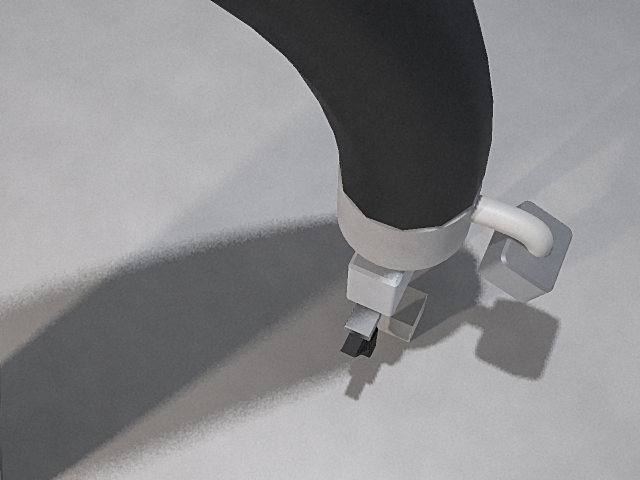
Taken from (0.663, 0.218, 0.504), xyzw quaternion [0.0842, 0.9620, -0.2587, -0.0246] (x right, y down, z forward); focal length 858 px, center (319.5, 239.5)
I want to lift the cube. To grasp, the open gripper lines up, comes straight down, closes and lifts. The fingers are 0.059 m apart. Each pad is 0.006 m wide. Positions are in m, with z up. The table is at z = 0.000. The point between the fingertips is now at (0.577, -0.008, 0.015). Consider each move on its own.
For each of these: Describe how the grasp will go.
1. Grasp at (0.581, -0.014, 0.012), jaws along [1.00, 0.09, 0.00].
It slips out as the fingers close.
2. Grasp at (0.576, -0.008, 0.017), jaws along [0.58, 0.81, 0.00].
It's held firmly, and lifts cleanly.
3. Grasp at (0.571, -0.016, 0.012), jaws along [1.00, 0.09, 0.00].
It slips out as the fingers close.
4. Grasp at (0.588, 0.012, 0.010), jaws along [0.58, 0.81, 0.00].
A finger hits the cube on the way in.
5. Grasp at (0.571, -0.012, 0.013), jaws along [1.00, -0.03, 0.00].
It slips out as the fingers close.
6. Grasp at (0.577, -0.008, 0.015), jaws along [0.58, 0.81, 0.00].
It's held firmly, and lifts cleanly.
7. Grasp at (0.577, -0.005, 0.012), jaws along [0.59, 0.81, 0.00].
It's held firmly, and lifts cleanly.
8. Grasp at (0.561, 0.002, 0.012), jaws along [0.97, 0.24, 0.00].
It slips out as the fingers close.
